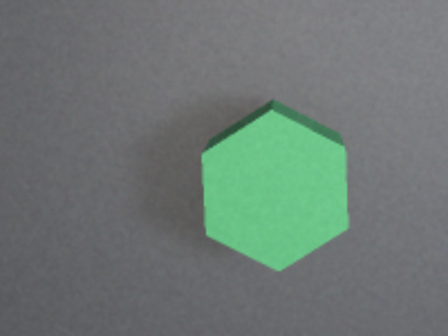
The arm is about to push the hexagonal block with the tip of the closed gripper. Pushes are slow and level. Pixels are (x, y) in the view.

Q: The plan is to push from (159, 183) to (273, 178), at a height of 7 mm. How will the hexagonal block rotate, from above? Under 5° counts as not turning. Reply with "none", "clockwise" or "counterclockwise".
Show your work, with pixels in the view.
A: In the view, it goes mostly right.
The center of mass is at (276, 182).
The push's line passes through the center of mass.
Pushing right, through the center of mass, slides it with almost no turn.
Answer: none
